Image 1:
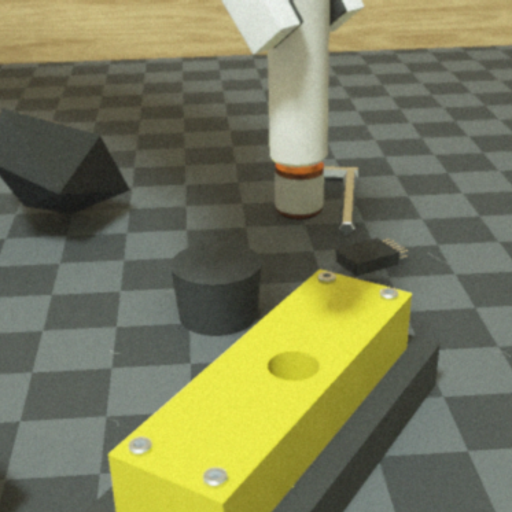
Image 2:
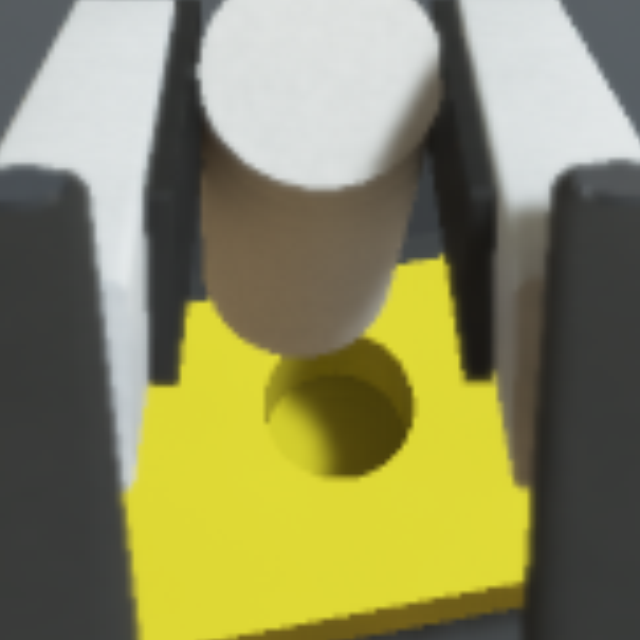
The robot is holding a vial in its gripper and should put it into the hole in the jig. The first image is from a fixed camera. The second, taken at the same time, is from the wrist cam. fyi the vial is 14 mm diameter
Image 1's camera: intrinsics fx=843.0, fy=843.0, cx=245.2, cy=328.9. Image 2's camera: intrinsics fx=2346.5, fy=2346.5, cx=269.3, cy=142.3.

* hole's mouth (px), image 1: (293, 365)
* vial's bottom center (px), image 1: (298, 157)
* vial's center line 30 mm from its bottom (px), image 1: (298, 31)
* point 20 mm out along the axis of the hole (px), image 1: (294, 303)
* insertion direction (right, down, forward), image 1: [0.02, 0.85, 0.53]
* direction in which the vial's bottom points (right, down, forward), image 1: [0.04, 0.84, 0.55]
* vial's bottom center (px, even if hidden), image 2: (297, 268)
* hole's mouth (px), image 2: (338, 404)
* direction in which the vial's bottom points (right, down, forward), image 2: [-0.02, 0.32, 0.95]
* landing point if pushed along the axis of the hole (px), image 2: (296, 431)
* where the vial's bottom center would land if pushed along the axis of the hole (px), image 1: (295, 356)
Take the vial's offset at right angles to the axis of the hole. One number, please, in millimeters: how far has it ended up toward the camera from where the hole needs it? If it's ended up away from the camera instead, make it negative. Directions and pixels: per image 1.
-4.9 mm
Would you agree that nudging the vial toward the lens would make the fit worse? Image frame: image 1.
No
